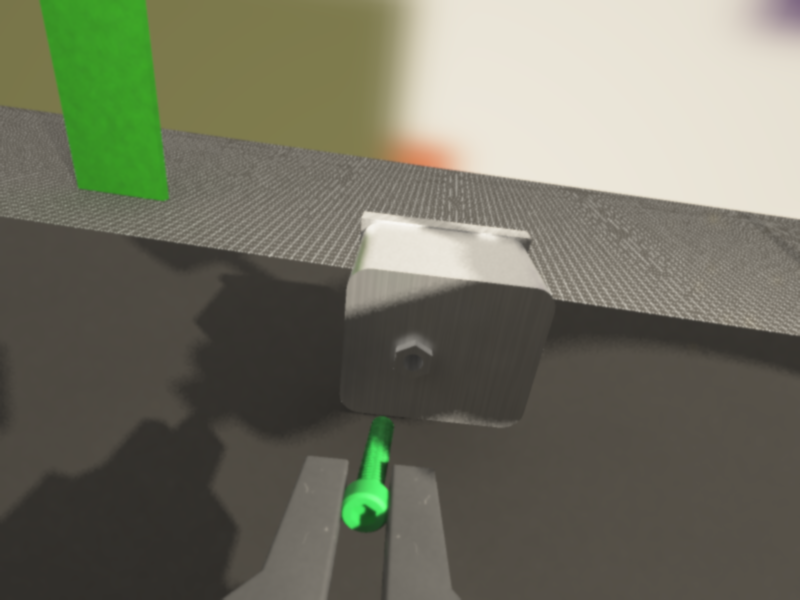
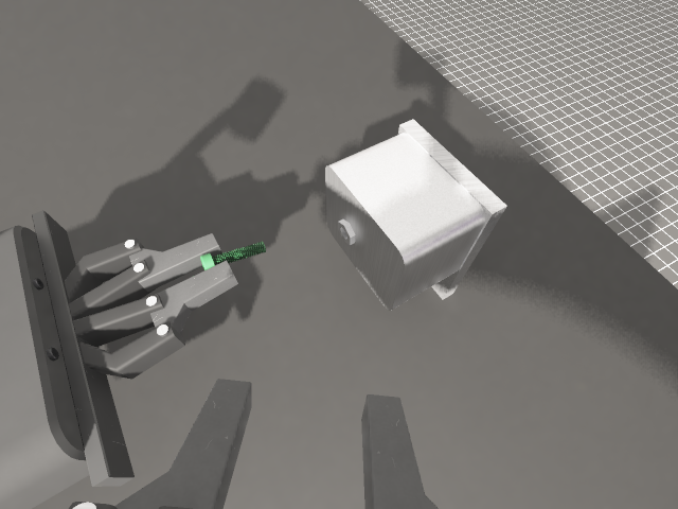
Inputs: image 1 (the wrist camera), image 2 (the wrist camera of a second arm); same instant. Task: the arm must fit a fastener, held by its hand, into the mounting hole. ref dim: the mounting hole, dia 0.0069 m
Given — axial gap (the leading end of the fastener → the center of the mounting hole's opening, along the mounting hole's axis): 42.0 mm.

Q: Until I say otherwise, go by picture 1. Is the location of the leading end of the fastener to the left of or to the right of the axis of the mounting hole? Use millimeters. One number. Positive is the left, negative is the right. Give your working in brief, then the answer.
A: Tip at [382, 426], mounting hole at [412, 362]
Gap along the axis ≈ 42.0 mm
Pushed straight in, it lands at [391, 337]
Its miss has a component of 23.0 px to the left
Scale that way ≈ 2.96 px/mm
Offset = 23.0 / 2.96 = 7.8 mm
Answer: 7.8
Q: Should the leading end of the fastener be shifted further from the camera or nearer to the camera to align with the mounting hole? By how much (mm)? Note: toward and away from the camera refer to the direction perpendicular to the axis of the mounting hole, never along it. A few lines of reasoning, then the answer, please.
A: Picture 1: tip at [382, 426], mounting hole at [412, 362]
Picture 2: tip at [264, 246], mounting hole at [343, 233]
Let g be the gap along the axis, d the offset away from picture 1's camera, and s the offset to the right in picture 1
s ≈ -7.8 mm
In picture 1 it looks 15.9 mm out along the axis: 0.58 g + 0.82 d + 0.03 s = 15.9
In picture 2 it looks 38.7 mm out along the axis: 0.95 g + 0.26 d - 0.18 s = 38.7
Solving: g = 42.0 mm, d = -10.0 mm
Answer: Further, 10.0 mm
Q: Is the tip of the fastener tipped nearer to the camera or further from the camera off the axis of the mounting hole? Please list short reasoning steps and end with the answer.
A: If it were straight, the fastener would be seen about 43° from end-on
It's seen about 34° from end-on
Its back end leans 43 - 34 = 9° nearer to the camera, so its tip points further from the camera
Answer: Further
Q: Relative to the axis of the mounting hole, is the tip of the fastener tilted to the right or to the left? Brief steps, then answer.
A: Tip at [382, 426]
30 mm back along its center line: [363, 515]
If it were straight, that would be at [372, 535]
The difference has a component of 9.2 px to the left
At about 5.23 px/mm, that's 9.2 / 5.23 = 1.8 mm
Its back end leans asin(1.8 / 30) = 3° that way, so its tip points to the right
Answer: Right
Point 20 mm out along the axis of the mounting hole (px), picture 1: [412, 401]
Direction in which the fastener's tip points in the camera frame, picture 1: [0.07, -0.29, 0.95]
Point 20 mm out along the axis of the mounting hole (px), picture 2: [311, 249]
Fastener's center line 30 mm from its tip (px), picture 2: [203, 265]
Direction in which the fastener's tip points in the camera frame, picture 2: [0.88, -0.30, 0.38]
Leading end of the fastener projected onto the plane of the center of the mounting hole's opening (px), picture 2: [335, 212]
